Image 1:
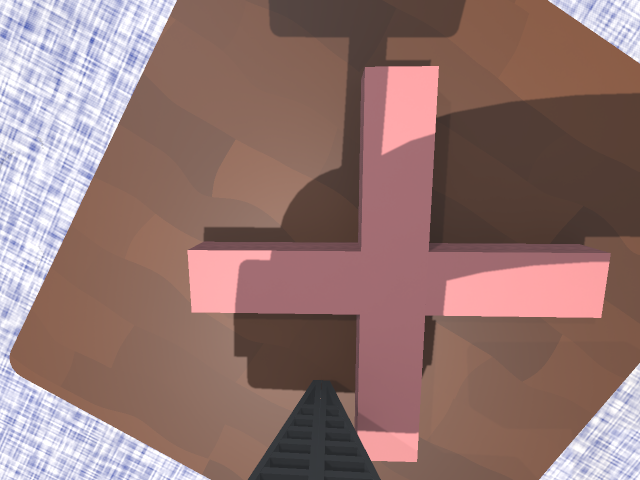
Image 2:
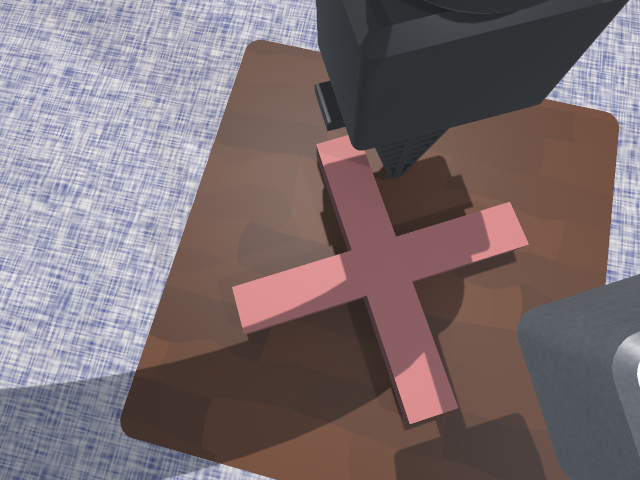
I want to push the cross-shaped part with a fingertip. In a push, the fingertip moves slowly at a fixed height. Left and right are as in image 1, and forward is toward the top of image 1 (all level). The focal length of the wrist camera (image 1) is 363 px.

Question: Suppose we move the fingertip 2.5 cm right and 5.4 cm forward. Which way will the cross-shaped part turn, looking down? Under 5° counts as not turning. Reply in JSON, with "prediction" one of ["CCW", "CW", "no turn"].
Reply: {"prediction": "no turn"}

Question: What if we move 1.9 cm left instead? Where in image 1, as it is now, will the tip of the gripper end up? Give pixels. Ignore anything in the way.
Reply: (280, 391)

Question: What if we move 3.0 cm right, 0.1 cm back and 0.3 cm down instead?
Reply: (384, 392)
